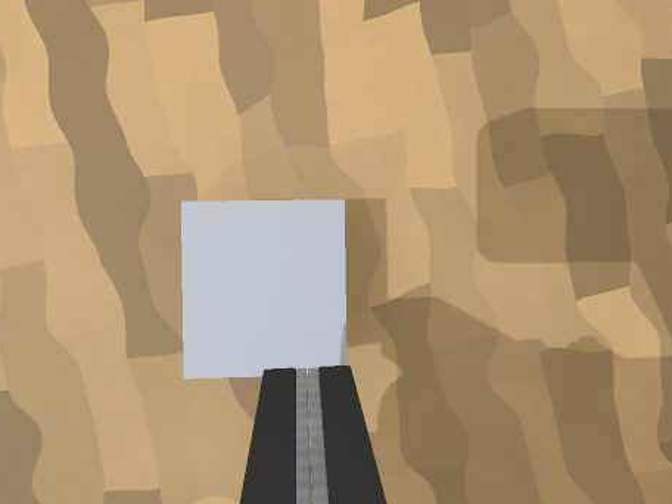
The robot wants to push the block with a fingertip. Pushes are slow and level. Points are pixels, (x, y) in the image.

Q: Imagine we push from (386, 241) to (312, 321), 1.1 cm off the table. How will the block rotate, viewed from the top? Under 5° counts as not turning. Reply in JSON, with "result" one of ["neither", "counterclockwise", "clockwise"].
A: {"result": "clockwise"}
